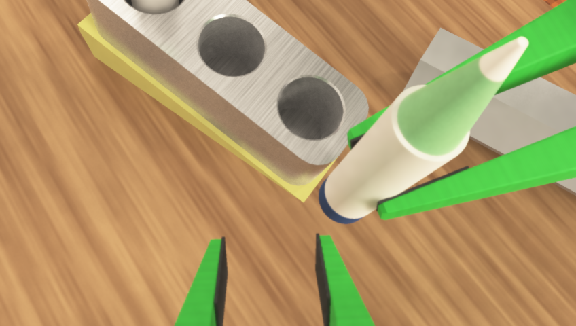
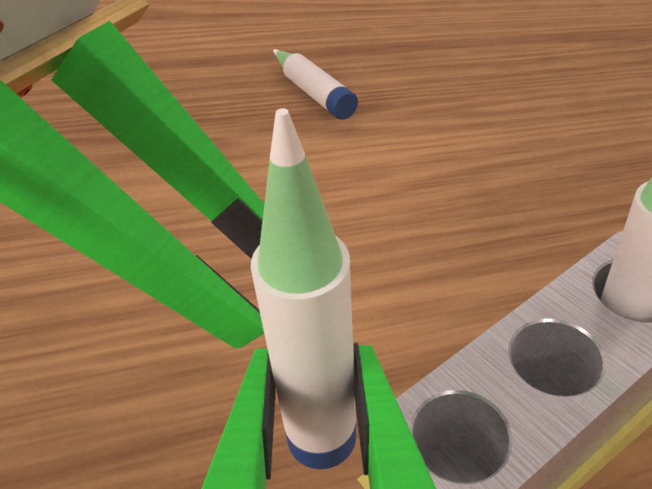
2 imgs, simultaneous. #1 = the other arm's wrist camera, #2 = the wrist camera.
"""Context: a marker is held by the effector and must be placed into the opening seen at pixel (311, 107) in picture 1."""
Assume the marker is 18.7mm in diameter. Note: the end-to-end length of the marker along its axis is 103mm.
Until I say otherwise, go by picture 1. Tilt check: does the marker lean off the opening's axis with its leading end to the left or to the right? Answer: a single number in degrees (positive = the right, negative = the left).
1
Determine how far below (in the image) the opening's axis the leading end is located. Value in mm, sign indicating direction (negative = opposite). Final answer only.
35.7
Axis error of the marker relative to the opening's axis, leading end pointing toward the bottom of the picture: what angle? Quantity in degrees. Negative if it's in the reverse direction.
3
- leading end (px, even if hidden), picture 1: (342, 198)
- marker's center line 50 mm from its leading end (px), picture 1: (396, 152)
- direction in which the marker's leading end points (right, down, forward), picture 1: [-0.17, 0.33, 0.93]
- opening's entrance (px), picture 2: (460, 434)
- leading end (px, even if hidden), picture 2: (321, 437)
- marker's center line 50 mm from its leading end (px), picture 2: (308, 325)
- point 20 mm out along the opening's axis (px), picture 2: (464, 395)
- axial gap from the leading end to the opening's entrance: 2.0 mm
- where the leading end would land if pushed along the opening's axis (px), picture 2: (322, 440)
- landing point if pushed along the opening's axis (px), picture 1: (341, 200)
